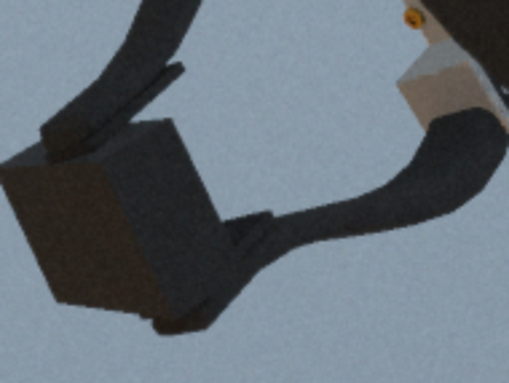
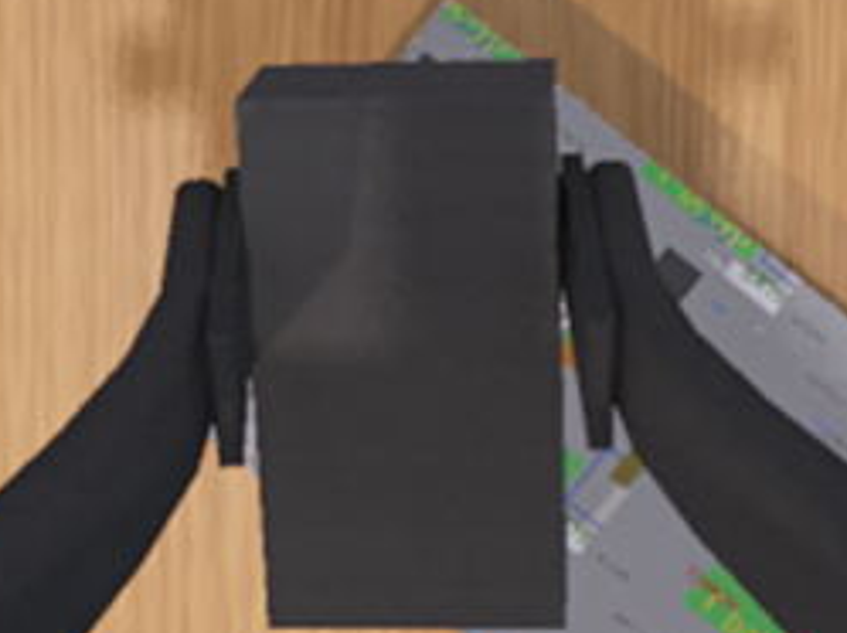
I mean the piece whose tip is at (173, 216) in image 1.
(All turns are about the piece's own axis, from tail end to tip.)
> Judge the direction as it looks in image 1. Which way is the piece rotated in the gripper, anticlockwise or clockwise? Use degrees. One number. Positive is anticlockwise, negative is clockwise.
-6

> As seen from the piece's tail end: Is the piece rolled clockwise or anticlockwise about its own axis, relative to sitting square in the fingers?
anticlockwise

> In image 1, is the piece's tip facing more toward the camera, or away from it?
toward
